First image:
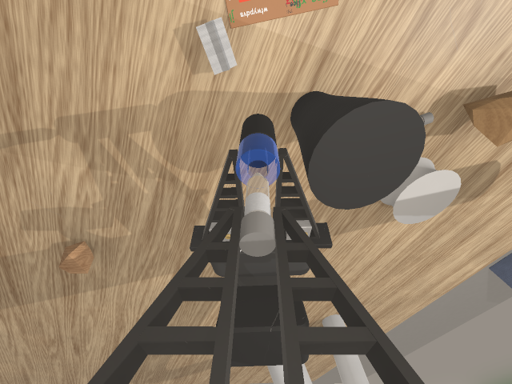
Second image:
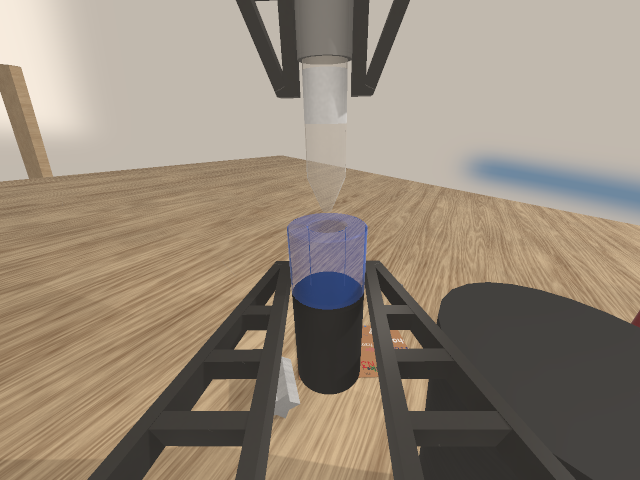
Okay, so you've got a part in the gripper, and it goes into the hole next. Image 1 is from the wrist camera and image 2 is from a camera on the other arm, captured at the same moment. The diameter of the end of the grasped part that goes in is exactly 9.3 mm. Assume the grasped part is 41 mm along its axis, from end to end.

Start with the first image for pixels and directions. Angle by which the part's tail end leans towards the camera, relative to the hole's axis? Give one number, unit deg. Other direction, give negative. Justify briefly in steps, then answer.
Leading end at [257, 174]
30 mm back along its center line: [257, 220]
If it were straight, that would be at [257, 220]
The difference has a component of 0.0 px towards the camera
At about 2.14 px/mm, that's 0.0 / 2.14 = 0.0 mm
Its tail end leans asin(0.0 / 30) = 0° that way
Answer: 0
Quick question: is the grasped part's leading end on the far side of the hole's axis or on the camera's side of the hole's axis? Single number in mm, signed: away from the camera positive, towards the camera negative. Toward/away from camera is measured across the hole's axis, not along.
0.0
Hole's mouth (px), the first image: [257, 170]
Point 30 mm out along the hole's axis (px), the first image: [257, 212]
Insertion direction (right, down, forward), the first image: [0.00, -0.61, 0.79]
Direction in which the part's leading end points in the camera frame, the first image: [0.00, -0.61, 0.79]
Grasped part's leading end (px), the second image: [326, 210]
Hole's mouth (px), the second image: [327, 225]
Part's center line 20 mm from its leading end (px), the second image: [325, 123]
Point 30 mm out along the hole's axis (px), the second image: [325, 92]
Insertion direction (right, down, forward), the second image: [0.02, 0.90, 0.43]
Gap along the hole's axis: 3.9 mm
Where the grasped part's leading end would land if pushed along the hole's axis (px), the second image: [327, 225]
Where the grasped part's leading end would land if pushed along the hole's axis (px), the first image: [257, 170]
